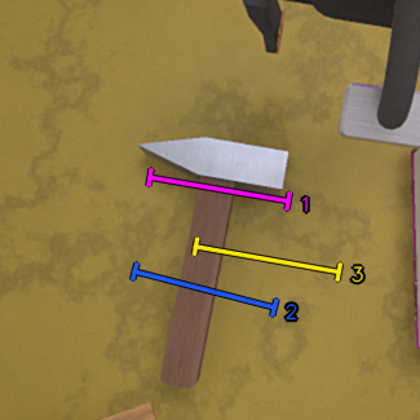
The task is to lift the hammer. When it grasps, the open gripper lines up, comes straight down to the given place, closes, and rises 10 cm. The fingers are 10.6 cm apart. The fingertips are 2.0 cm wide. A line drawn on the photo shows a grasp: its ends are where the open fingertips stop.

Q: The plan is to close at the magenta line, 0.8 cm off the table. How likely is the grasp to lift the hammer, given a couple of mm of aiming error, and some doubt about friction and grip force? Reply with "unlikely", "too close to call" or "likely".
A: likely
